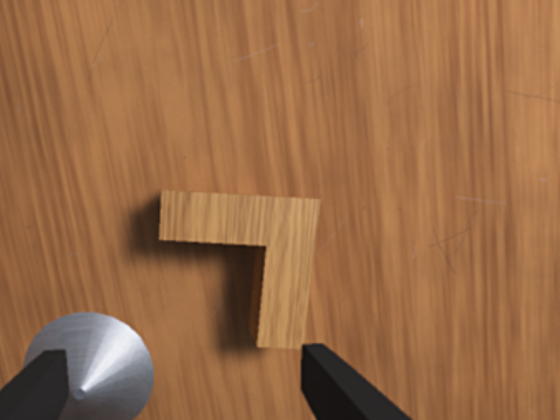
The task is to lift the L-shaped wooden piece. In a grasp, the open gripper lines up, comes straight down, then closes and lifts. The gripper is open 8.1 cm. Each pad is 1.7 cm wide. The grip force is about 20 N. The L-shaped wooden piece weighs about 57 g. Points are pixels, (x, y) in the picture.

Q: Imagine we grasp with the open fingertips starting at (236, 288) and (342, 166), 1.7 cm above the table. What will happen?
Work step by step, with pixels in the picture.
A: Way in: clear.
The fingers overlap it by 1.4 cm from their tips.
Width at the pads: 4.5 cm
Once gripped, the pads press on it about 20° from head-on.
Weight: about 57 g
Center of mass: (253, 248), 1.5 cm horizontally from the middle of where it's gripped
The pads can hold that.
Answer: It's held firmly, and lifts cleanly.
